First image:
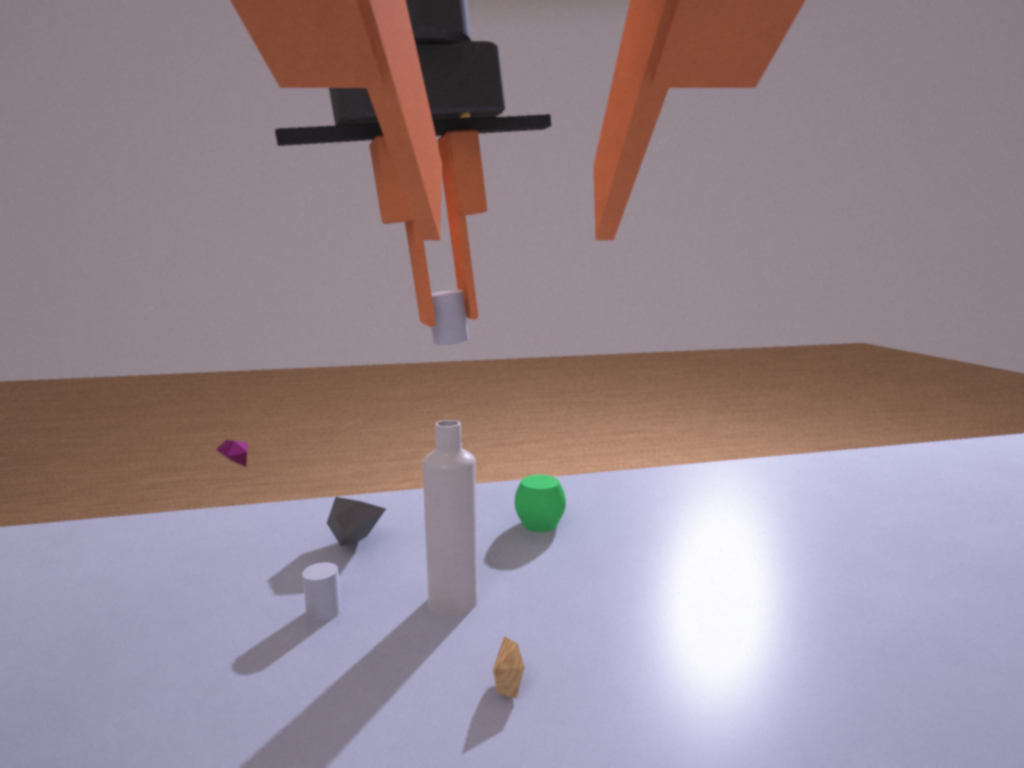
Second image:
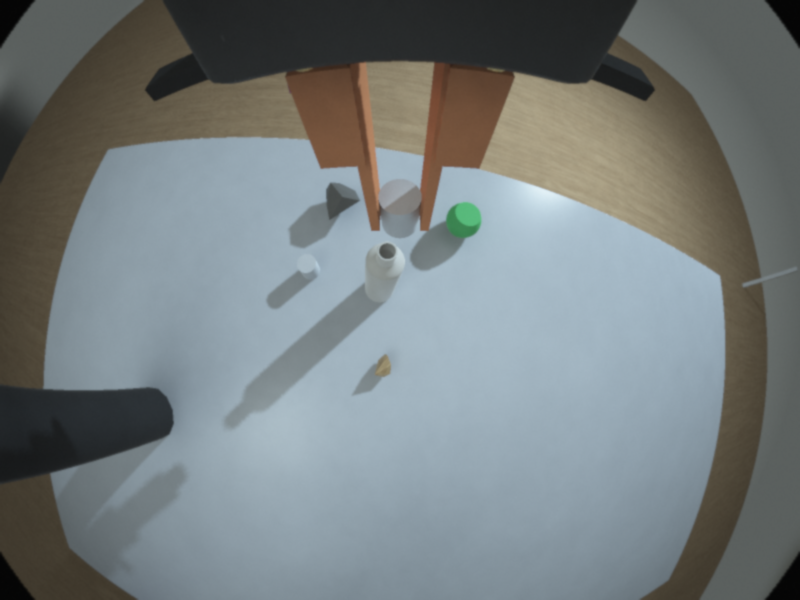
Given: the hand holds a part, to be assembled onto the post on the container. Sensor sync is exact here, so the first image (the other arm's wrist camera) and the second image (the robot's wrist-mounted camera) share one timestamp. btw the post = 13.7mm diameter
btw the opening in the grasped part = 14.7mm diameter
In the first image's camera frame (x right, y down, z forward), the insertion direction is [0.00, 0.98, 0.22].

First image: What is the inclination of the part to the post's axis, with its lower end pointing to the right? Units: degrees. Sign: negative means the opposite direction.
6.4
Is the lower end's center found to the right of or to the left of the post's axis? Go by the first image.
Right
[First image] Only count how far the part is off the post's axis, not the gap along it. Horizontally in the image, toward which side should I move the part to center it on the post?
The left.
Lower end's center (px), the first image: (451, 341)
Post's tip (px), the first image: (447, 423)
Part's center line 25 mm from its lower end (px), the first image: (444, 293)
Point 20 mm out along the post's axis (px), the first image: (446, 386)
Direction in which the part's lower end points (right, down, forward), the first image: [0.11, 0.96, 0.26]
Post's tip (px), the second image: (387, 251)
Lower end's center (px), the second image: (399, 221)
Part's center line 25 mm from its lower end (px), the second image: (399, 196)
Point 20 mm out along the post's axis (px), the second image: (389, 239)
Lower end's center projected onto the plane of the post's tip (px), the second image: (392, 251)
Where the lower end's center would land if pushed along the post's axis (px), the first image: (453, 422)
